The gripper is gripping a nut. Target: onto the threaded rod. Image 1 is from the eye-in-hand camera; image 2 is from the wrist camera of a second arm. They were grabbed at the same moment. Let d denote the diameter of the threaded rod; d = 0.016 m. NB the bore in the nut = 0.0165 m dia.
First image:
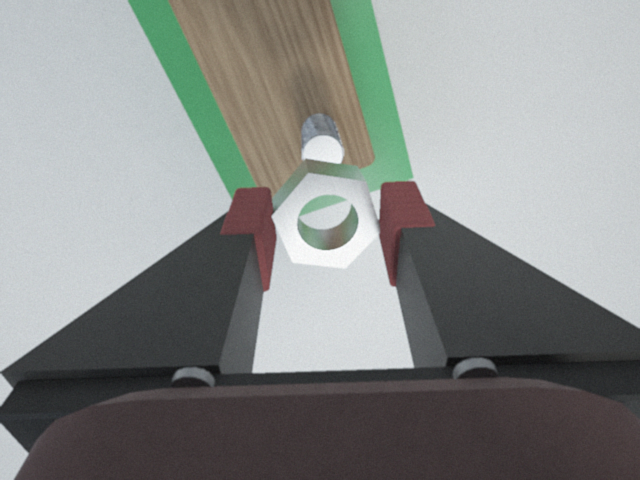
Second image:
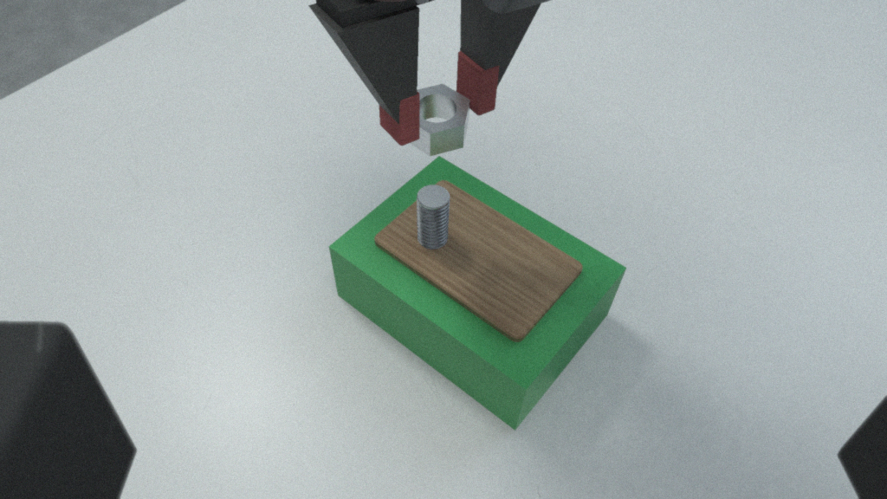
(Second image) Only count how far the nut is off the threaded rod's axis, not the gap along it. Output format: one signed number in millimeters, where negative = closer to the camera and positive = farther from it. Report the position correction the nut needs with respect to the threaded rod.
-2
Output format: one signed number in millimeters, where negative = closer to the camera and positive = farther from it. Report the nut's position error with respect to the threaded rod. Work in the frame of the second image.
2
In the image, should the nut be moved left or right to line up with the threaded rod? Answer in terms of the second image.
Left
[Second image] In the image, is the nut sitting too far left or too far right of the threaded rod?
Right
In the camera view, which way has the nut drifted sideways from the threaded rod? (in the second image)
To the right
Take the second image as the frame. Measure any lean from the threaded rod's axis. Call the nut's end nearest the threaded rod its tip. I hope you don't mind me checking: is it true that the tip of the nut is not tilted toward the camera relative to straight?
Yes
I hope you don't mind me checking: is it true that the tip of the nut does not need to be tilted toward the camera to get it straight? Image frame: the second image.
No
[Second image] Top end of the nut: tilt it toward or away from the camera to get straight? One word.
away
